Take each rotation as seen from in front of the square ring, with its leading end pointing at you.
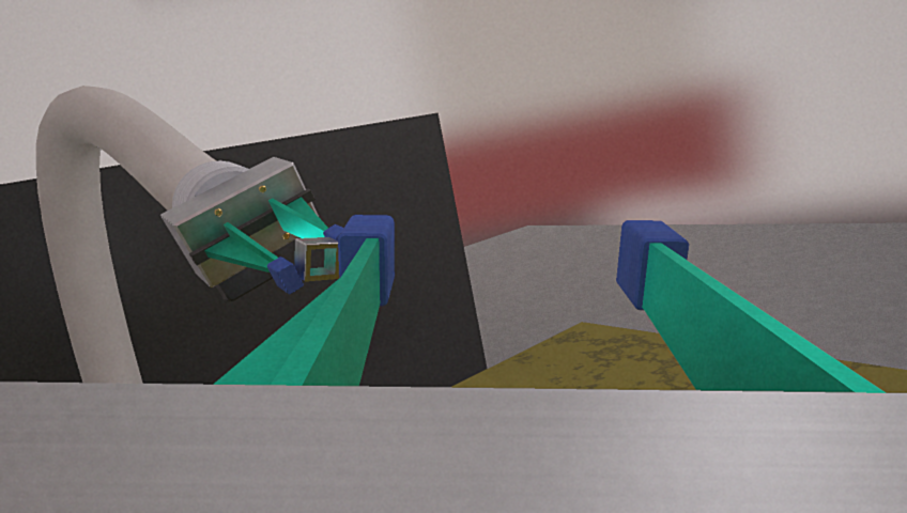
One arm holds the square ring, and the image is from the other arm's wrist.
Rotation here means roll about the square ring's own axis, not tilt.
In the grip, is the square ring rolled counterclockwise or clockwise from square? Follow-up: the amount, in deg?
clockwise, 28°
